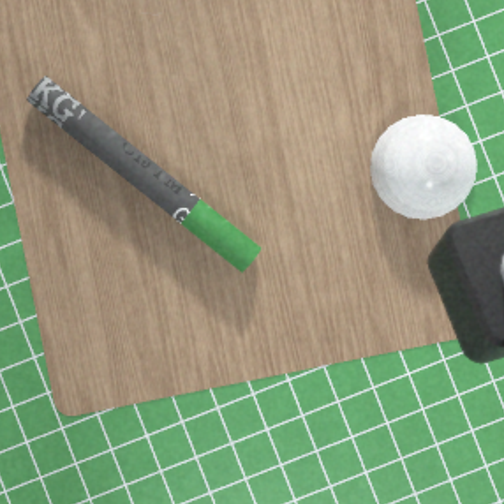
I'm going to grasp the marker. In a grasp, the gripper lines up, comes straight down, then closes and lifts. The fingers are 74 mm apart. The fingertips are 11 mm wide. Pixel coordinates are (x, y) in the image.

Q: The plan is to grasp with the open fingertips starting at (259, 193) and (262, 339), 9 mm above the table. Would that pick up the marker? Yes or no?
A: No
